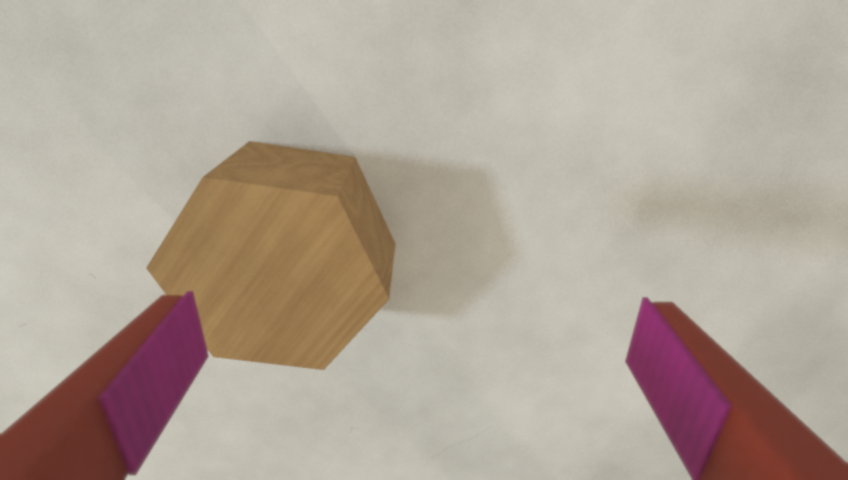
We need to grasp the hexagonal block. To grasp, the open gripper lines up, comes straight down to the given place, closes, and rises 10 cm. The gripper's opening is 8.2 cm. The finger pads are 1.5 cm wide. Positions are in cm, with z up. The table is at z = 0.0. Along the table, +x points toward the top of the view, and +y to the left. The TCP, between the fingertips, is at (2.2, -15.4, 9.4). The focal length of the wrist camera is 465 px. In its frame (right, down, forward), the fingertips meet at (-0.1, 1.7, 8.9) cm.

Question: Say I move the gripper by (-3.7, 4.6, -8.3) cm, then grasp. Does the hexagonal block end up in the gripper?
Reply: Yes
